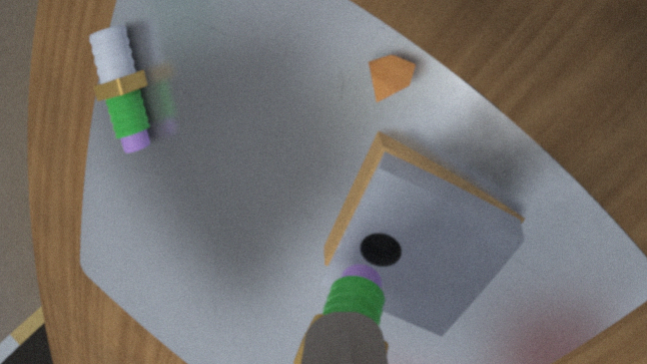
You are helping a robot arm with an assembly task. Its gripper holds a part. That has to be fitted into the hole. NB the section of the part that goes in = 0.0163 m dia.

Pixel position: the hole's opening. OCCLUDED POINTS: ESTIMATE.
(380, 250)
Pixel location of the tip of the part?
(362, 279)
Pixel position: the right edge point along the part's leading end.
(380, 284)
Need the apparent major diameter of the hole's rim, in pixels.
40 px
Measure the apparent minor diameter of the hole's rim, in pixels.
31 px
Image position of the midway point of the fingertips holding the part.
(344, 346)
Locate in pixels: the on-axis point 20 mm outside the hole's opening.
(373, 281)
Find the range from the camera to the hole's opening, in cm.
18.1 cm
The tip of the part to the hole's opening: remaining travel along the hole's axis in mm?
19 mm
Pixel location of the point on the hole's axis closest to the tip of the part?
(373, 278)
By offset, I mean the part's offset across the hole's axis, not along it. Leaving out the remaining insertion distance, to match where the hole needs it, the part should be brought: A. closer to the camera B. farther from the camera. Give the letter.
A
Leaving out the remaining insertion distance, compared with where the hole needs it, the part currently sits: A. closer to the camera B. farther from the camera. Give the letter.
B
